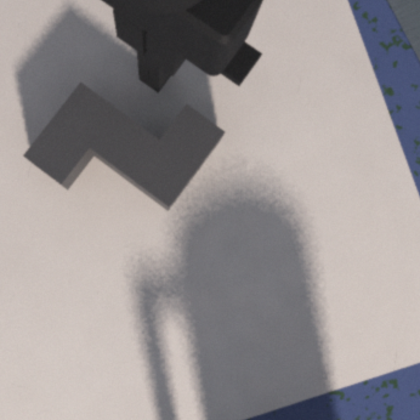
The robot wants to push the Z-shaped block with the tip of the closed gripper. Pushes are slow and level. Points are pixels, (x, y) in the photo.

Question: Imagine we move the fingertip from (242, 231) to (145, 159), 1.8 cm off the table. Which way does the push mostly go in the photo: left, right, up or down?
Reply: left

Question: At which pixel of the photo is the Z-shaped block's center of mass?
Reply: (125, 148)

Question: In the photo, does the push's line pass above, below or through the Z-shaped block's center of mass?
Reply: Through it

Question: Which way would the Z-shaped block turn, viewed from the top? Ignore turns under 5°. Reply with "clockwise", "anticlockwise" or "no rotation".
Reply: no rotation
